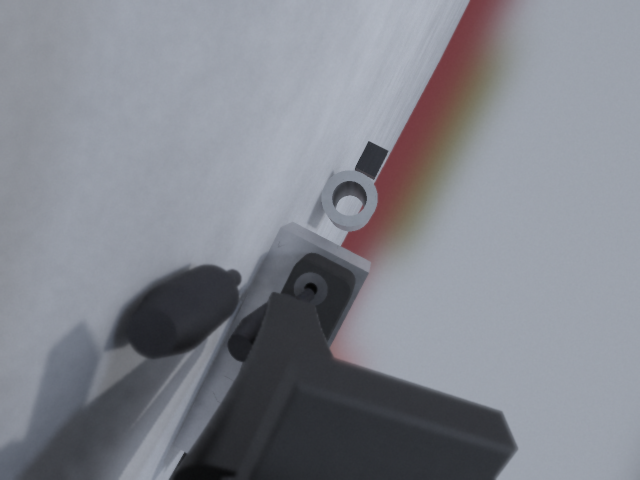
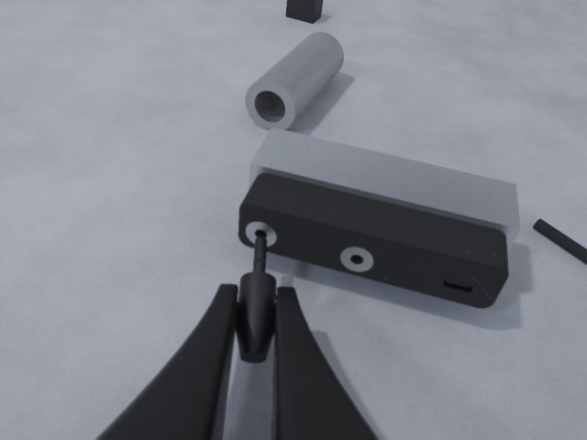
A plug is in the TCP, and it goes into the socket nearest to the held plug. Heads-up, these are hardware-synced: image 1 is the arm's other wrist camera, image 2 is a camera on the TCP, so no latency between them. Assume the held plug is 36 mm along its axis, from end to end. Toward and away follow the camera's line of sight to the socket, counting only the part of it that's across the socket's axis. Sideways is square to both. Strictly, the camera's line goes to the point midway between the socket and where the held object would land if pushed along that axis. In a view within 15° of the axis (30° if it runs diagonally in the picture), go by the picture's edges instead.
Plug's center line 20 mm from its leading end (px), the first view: (275, 321)
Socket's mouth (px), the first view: (310, 289)
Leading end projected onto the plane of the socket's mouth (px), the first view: (310, 292)
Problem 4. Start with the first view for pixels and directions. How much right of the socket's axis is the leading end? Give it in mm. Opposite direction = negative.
0.0
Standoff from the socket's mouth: 2.2 mm
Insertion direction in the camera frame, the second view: [0.26, -0.62, 0.74]
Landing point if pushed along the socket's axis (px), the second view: (263, 234)
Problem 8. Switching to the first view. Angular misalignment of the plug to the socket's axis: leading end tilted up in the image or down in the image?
Up
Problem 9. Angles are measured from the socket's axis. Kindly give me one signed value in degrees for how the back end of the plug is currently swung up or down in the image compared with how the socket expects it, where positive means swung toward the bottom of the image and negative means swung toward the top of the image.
+8°
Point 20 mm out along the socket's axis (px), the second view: (237, 282)
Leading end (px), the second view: (261, 238)
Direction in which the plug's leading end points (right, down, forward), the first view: [0.40, -0.24, 0.88]
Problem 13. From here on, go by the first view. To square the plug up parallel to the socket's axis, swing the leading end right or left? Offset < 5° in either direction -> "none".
Left
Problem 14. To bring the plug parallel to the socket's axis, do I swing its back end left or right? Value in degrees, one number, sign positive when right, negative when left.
17
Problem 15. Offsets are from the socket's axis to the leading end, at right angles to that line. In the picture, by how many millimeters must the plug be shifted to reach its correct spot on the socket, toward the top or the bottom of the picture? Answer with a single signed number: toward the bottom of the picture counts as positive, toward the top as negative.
-0.9 mm
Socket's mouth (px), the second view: (260, 234)
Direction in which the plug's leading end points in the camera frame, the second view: [0.02, -0.79, 0.61]
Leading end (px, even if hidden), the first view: (309, 294)
